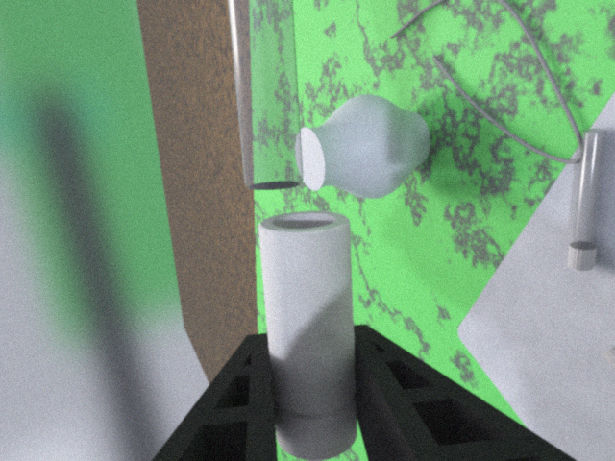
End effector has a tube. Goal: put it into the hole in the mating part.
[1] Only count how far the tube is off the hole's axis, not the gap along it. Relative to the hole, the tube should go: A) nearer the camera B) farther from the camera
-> A
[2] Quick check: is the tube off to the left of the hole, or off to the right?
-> It's off to the left.
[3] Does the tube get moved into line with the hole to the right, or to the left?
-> right
